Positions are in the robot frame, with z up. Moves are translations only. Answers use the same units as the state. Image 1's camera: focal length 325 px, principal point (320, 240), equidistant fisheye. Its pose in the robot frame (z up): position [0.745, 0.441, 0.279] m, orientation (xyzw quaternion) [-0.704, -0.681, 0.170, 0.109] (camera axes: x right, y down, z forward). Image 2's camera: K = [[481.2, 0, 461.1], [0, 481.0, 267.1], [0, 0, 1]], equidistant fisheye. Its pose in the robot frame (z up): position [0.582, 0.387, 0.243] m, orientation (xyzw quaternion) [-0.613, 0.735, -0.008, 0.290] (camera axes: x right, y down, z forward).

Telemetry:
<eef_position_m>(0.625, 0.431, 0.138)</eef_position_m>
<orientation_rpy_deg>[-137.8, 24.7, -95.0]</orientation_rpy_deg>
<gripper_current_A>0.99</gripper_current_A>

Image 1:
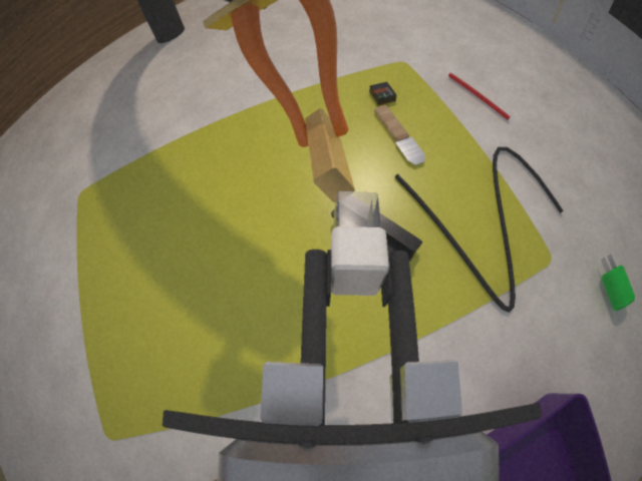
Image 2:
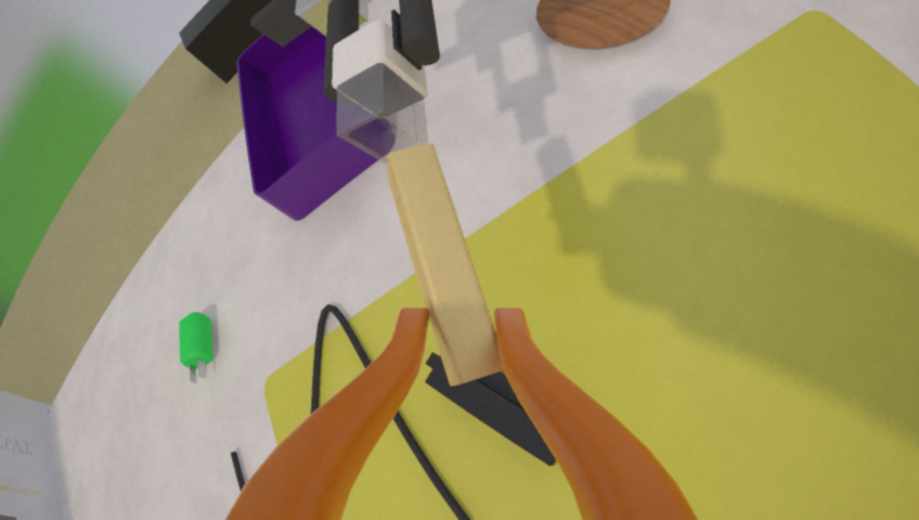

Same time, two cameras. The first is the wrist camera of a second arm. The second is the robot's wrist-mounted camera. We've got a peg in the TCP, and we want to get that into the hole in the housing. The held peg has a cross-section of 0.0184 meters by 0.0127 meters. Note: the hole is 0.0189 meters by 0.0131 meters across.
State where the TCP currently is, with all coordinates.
(0.625, 0.431, 0.138)
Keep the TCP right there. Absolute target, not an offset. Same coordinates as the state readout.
(0.625, 0.431, 0.138)
